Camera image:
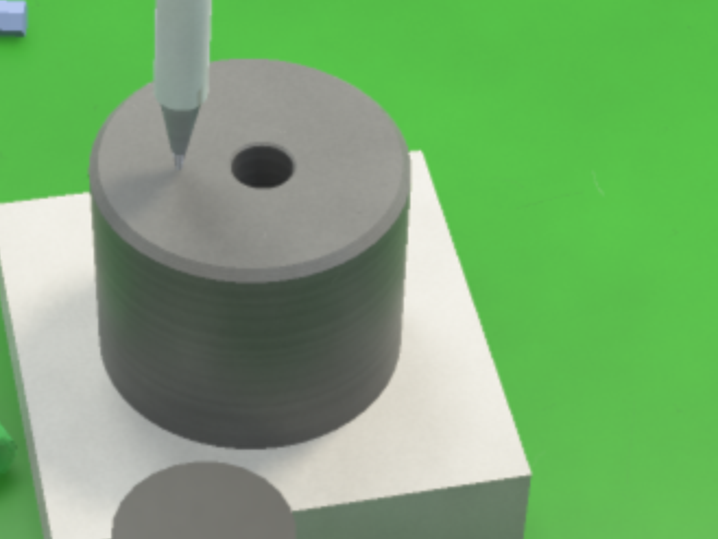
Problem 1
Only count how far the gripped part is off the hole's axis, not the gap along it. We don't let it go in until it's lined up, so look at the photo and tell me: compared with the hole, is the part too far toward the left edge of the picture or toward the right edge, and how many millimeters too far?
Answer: Toward the left edge, 14.2 mm
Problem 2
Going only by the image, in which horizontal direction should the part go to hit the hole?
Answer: Rightward
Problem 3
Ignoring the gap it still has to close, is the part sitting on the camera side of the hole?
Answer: Yes
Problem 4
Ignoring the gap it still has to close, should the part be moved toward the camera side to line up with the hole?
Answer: No
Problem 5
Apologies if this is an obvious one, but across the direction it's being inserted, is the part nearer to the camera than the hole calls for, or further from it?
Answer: nearer
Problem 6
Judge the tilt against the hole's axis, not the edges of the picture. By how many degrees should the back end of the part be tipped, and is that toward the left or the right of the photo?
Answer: 2°, toward the left.
